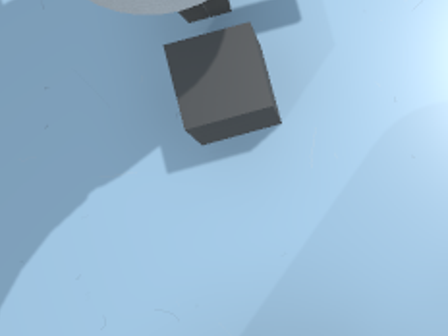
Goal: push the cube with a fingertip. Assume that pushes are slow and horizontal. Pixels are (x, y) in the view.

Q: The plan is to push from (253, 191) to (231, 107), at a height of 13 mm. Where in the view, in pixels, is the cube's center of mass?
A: (225, 86)

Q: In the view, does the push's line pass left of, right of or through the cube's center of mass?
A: Through it

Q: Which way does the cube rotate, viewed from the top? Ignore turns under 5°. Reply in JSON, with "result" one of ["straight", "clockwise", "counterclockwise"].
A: {"result": "straight"}
